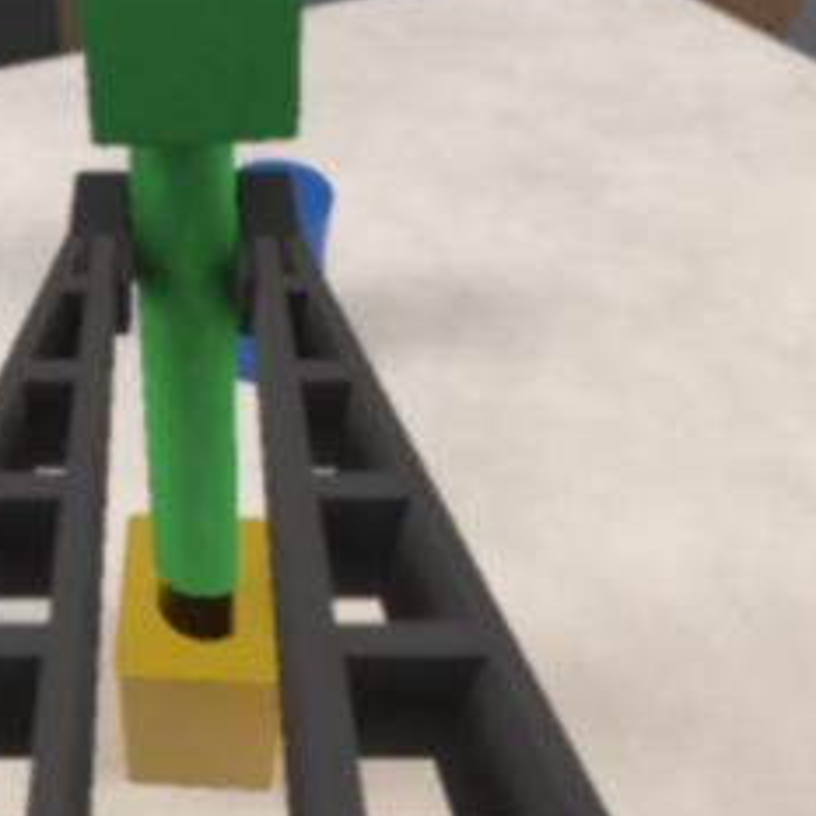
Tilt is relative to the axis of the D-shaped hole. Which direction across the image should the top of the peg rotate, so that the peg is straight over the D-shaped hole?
Right
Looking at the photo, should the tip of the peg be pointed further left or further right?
It should be pointed further left.
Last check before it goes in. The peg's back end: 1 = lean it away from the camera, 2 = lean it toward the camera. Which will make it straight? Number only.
2
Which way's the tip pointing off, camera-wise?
Toward the camera.
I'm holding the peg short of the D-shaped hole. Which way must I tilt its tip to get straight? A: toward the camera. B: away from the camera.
B
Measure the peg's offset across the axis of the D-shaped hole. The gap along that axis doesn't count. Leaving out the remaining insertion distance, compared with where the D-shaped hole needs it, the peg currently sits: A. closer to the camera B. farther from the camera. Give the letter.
A
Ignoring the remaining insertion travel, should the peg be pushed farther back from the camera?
Yes.
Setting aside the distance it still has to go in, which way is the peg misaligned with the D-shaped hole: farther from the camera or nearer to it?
Nearer
